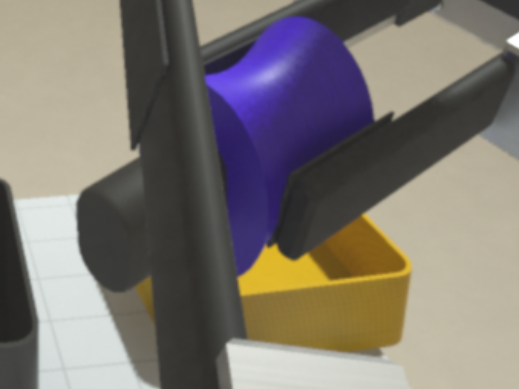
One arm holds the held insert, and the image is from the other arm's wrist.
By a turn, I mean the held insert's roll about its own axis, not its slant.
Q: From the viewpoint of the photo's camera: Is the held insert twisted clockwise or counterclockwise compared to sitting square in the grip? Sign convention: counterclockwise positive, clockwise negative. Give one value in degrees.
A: 15
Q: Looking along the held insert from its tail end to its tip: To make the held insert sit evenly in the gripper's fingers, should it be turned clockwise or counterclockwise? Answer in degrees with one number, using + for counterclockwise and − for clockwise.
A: 15
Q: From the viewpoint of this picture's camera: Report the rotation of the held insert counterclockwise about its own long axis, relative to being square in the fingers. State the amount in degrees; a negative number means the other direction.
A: 15
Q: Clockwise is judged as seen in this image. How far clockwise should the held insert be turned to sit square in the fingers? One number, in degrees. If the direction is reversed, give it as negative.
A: 15
